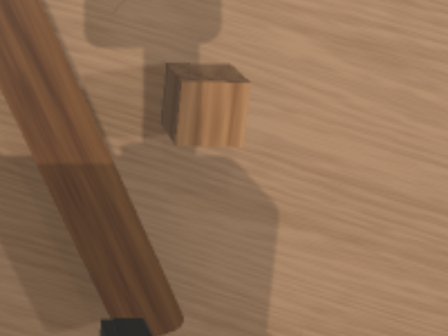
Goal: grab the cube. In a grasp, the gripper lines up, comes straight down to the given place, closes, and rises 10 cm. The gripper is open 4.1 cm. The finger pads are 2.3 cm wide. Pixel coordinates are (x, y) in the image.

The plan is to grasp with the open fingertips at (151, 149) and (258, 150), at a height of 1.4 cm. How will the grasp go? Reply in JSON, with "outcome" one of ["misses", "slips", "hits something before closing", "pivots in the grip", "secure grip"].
{"outcome": "secure grip"}
